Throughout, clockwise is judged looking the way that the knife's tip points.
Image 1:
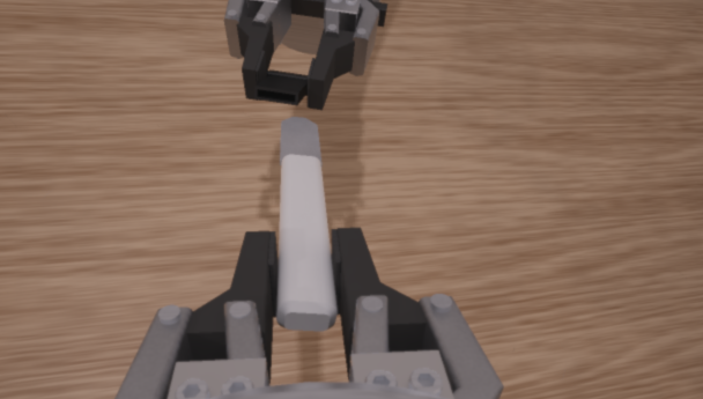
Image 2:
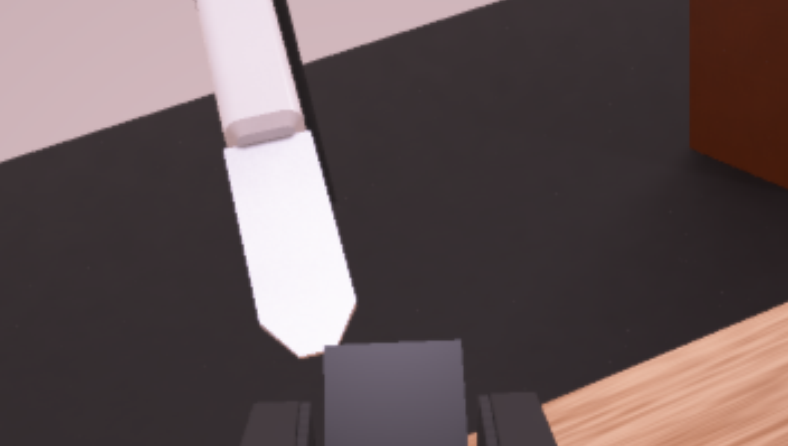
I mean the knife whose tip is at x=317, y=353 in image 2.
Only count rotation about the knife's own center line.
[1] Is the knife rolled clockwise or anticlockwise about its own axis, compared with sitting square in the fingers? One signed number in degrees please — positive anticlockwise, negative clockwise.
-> -8.1
